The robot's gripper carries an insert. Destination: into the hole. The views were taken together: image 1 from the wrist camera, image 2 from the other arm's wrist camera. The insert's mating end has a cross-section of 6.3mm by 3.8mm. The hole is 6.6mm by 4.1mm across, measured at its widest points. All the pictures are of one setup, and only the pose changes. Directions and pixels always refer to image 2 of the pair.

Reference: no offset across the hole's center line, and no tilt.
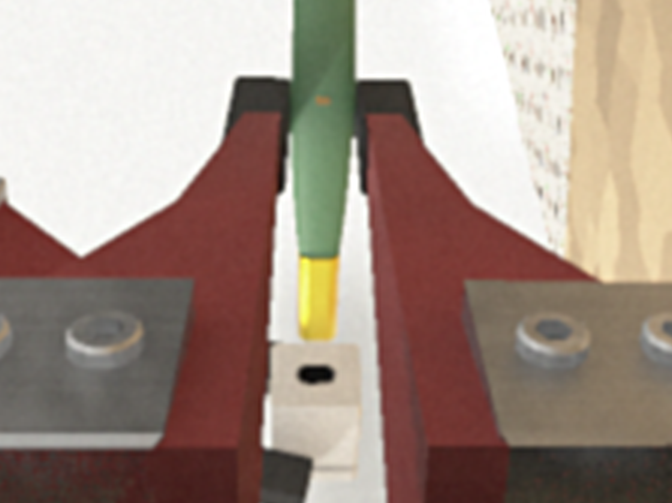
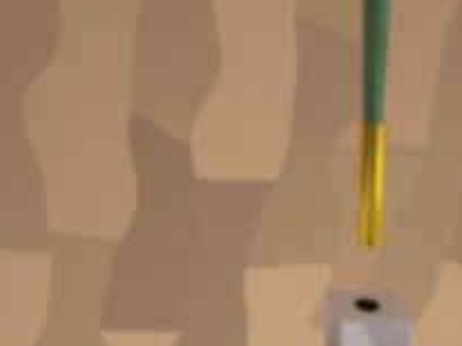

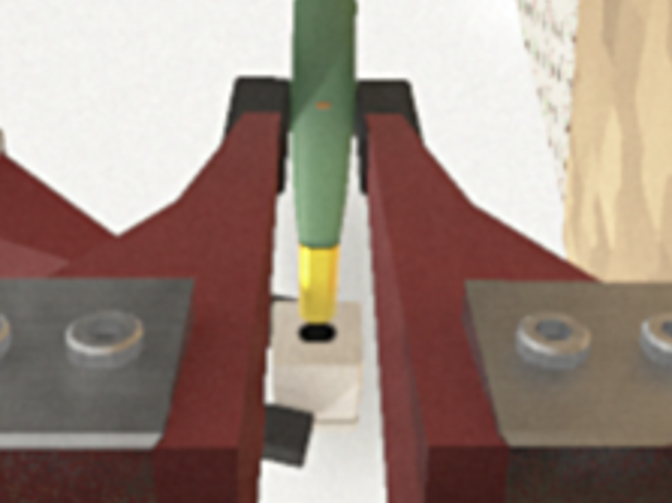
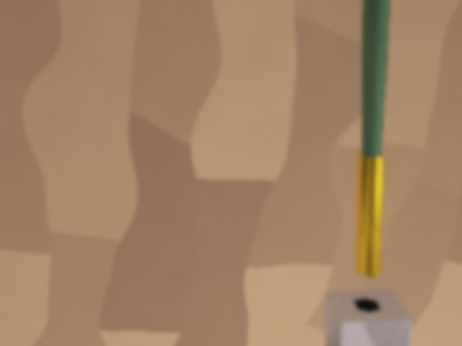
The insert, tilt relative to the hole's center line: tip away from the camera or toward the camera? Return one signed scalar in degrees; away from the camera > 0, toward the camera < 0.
0
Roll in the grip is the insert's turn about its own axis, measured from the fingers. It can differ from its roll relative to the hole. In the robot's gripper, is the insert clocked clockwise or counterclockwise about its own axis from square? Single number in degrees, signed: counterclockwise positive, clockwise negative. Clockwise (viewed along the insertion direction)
0

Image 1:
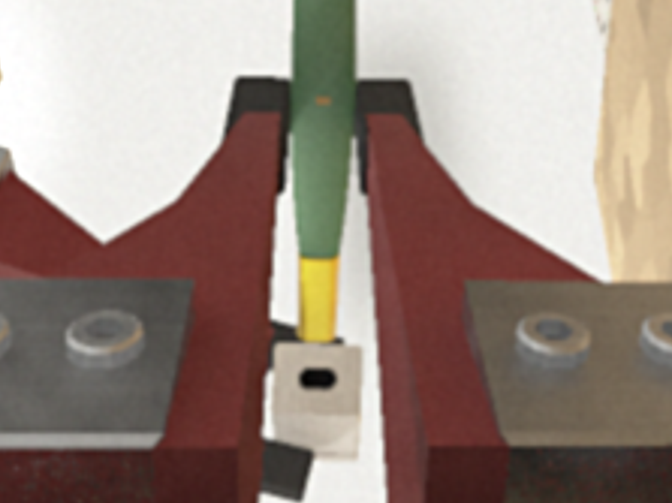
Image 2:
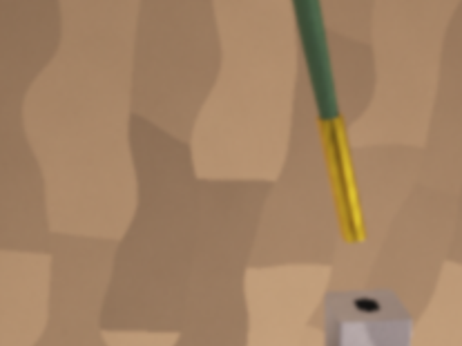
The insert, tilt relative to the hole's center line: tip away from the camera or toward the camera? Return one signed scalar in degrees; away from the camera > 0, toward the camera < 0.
2
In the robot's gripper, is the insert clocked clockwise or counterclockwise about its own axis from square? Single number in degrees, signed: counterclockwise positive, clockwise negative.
0

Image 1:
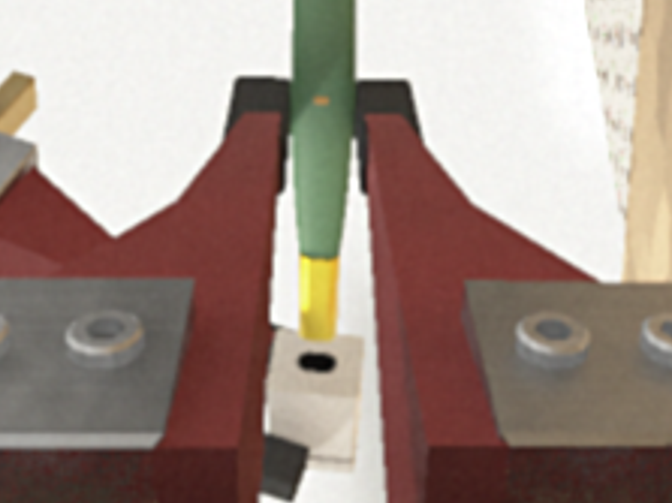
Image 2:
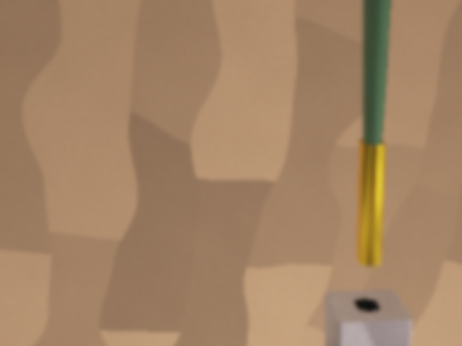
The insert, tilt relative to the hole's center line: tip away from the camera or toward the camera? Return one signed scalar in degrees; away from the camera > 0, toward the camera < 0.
0
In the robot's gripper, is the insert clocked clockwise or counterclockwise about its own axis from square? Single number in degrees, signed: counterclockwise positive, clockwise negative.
-6

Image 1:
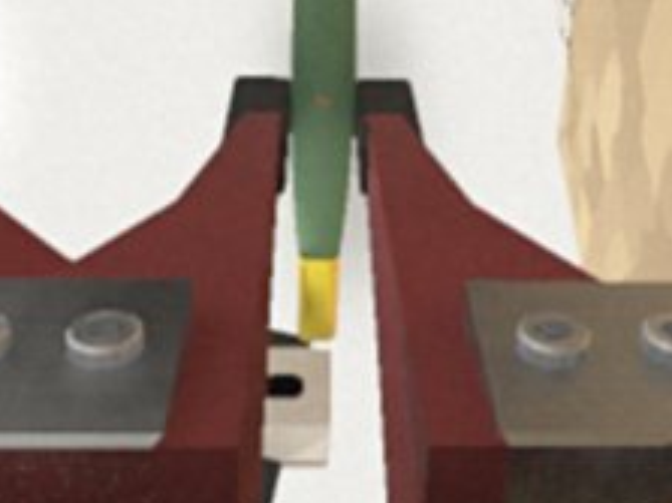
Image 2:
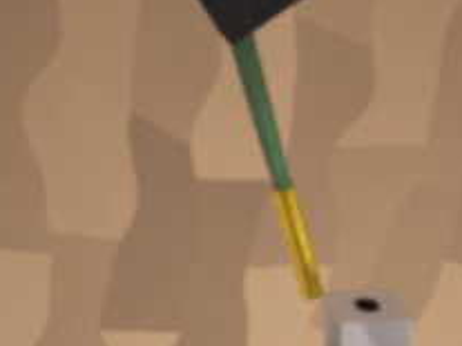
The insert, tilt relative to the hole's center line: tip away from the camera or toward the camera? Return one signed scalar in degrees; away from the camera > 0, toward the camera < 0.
3
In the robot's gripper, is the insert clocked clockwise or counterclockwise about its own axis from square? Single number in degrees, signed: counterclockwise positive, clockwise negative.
0

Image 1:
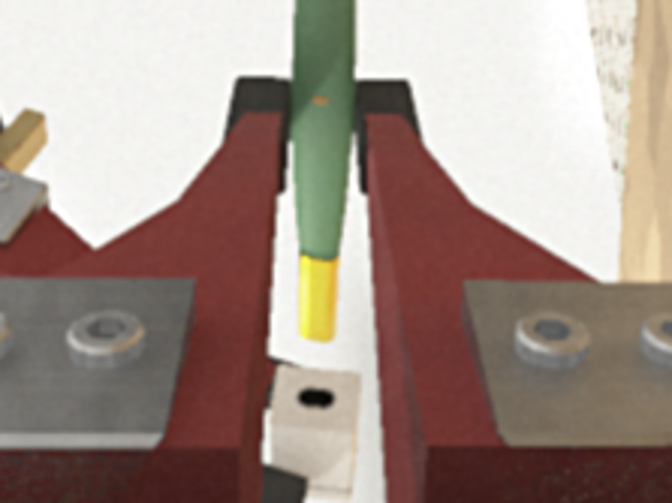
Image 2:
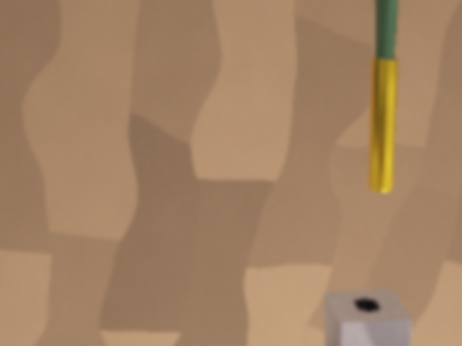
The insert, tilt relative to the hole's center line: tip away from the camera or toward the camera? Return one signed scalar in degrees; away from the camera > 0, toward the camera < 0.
0
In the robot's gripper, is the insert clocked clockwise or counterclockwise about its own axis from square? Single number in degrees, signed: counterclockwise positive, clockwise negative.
-13
